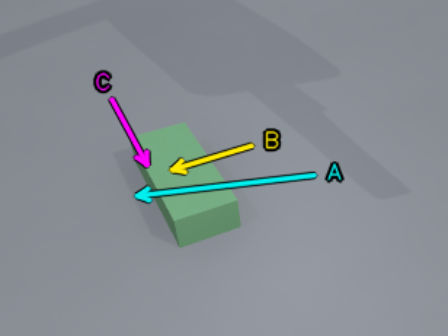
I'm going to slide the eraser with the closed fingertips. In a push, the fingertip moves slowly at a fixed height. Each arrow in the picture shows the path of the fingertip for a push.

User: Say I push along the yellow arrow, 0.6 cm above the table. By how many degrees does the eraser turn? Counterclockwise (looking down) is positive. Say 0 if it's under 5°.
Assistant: 27
